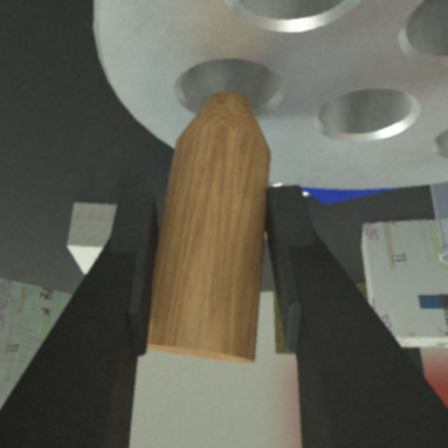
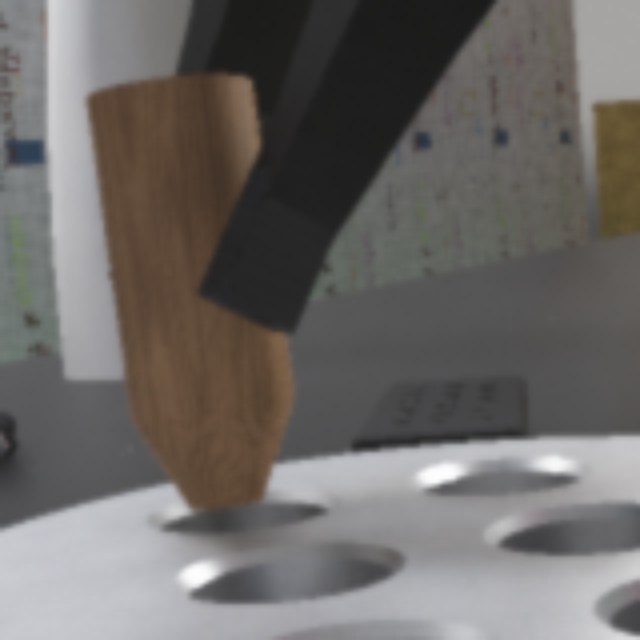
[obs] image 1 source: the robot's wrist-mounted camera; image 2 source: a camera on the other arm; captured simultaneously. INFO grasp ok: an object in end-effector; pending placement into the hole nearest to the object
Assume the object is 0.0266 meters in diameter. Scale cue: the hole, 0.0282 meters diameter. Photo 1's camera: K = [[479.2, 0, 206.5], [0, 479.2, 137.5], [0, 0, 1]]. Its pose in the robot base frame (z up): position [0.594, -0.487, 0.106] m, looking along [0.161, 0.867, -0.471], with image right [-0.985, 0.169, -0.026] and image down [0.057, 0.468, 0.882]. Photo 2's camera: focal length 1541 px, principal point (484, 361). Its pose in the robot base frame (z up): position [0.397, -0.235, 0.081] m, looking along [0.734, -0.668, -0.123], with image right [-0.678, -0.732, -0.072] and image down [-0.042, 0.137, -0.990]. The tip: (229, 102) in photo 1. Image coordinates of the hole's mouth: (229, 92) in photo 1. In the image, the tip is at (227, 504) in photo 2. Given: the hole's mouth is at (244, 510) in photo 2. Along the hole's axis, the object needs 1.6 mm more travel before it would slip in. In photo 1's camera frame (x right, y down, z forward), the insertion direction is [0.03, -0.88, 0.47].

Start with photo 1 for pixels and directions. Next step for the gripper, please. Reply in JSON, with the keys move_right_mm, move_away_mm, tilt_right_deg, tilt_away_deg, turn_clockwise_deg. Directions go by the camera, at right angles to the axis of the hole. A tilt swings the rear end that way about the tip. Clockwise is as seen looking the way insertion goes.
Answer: {"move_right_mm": 0.0, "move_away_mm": -3.0, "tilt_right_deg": 6, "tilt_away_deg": 0, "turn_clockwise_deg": 0}
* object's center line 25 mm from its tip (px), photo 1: (219, 181)
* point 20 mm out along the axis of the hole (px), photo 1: (228, 154)
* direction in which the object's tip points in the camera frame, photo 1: [0.13, -0.88, 0.47]
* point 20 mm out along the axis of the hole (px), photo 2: (233, 390)
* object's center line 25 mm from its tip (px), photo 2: (205, 352)
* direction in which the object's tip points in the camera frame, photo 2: [0.13, 0.99, 0.03]
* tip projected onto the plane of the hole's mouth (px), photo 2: (227, 513)
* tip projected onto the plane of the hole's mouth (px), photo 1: (229, 98)
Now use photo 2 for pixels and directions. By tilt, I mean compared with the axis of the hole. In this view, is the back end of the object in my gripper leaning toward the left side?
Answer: Yes
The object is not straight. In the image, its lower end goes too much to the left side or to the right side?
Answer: right
